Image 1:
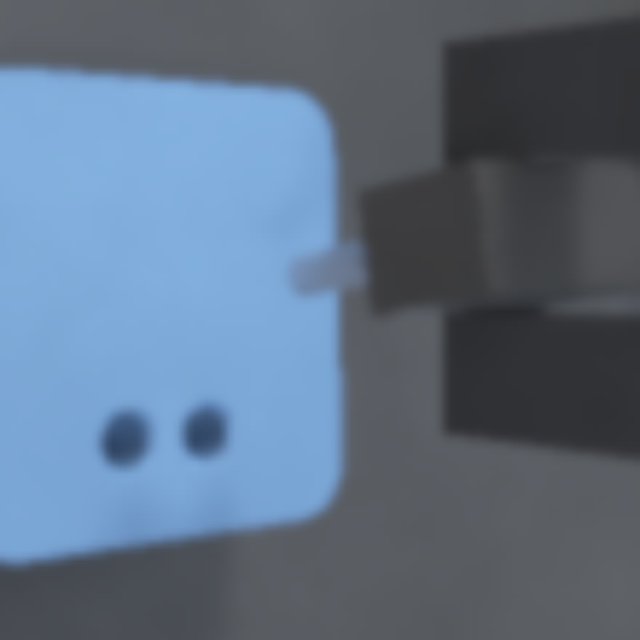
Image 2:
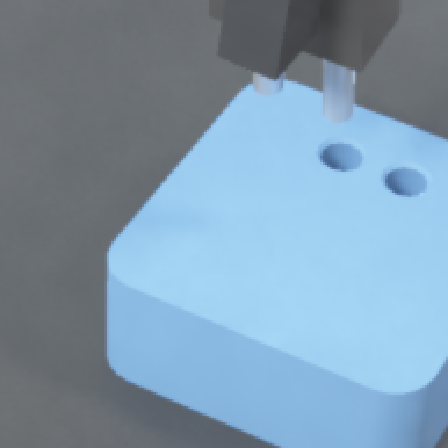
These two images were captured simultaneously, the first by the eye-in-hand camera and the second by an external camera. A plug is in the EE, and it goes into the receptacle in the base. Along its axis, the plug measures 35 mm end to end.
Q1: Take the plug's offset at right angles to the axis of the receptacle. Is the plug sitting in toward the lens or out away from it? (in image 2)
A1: in

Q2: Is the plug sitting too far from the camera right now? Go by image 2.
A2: No

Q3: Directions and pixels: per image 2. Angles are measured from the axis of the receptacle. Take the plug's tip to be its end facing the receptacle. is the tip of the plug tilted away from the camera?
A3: yes

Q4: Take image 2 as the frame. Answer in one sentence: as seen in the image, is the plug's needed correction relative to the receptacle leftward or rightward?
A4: Its needed correction is rightward.
